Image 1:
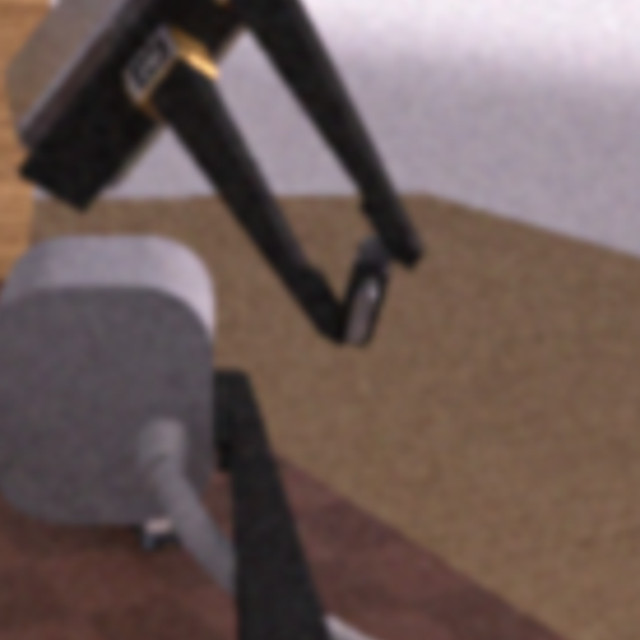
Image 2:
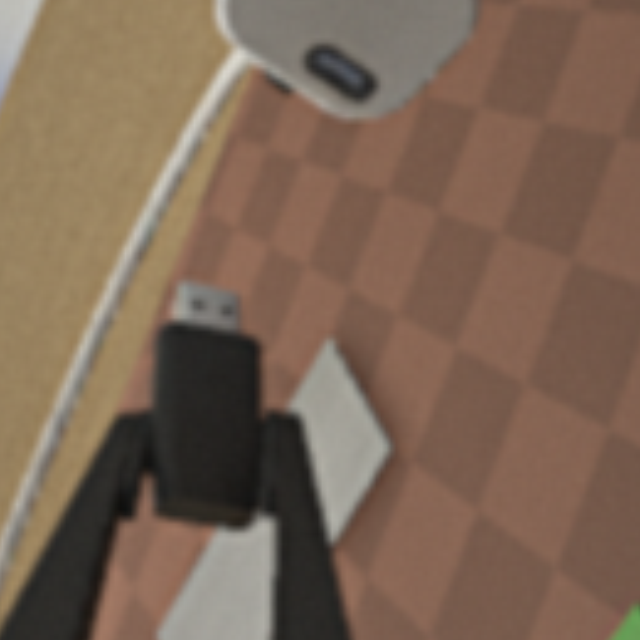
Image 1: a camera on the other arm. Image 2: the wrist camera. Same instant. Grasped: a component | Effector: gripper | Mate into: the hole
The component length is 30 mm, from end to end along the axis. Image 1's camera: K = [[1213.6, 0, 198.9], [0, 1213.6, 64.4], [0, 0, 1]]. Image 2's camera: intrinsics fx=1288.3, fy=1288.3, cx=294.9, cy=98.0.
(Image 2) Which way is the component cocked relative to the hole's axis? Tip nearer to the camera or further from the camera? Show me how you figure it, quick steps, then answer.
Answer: If it were straight, the component would be seen about 40° from end-on
It's seen about 53° from end-on
Its rear end leans 53 - 40 = 13° further from the camera, so its tip points nearer to the camera
So: Nearer

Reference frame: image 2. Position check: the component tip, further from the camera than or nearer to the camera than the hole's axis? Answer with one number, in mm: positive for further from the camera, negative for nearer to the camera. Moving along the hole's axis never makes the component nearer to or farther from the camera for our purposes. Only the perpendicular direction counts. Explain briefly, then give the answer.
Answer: Image 2: tip at (208, 291), hole at (341, 73)
Image 1: tip at (360, 316), hole at (167, 377)
Let g be the gap along the axis, d the offset away from image 2's camera, and s the offset to the right in image 2
s ≈ -16.5 mm
In image 2 it looks 25.5 mm out along the axis: 0.5 g + 0.86 d + 0.09 s = 25.5
In image 1 it looks 9.6 mm out along the axis: 0.47 g - 0.5 d - 0.73 s = 9.6
Solving: g = 17.4 mm, d = 21.3 mm
So: 21.3

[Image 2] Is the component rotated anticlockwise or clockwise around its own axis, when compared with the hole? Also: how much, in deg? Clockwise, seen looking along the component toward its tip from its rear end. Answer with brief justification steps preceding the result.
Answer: Across its tip, its midline runs from (177, 284) to (239, 298)
Matched to the hole, that would run from (181, 280) to (235, 303)
So it's rolled about 15° anticlockwise
So: 15 deg anticlockwise

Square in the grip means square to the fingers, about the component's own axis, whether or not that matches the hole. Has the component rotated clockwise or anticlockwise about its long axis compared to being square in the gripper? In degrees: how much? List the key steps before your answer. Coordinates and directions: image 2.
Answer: Across its tip, its midline runs from (177, 284) to (239, 298)
Square in the fingers, that would run from (175, 293) to (241, 290)
So it's rolled about 24° clockwise
So: 24 deg clockwise

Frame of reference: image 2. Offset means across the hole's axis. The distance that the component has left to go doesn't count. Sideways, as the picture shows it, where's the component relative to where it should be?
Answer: Too far left

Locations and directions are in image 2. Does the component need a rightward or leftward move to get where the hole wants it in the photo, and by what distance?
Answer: Rightward, 16.5 mm

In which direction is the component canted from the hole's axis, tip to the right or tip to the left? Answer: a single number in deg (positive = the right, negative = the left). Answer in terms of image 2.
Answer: -2

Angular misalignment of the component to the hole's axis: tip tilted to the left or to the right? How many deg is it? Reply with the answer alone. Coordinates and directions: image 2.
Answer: 2 deg left

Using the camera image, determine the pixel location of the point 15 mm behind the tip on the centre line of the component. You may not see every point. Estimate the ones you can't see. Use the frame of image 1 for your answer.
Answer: (364, 290)

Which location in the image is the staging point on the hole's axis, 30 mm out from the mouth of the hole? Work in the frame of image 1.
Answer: (172, 282)

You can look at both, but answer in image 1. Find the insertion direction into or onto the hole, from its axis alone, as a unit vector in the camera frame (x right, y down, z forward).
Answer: [0.00, 0.23, -0.97]

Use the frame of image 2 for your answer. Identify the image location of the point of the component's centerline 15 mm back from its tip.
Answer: (207, 397)

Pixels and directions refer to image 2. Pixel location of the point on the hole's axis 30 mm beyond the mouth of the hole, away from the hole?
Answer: (352, 214)

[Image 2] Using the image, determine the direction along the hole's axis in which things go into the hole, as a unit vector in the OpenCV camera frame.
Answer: [-0.01, -0.52, 0.85]

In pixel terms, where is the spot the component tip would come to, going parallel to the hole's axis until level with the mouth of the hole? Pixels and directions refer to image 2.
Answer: (214, 209)

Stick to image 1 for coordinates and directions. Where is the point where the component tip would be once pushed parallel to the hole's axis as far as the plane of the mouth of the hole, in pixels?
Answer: (378, 375)

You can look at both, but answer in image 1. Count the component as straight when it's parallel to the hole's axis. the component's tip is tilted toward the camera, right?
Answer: yes

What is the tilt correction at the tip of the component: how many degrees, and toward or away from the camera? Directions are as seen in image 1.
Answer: 11° away from the camera
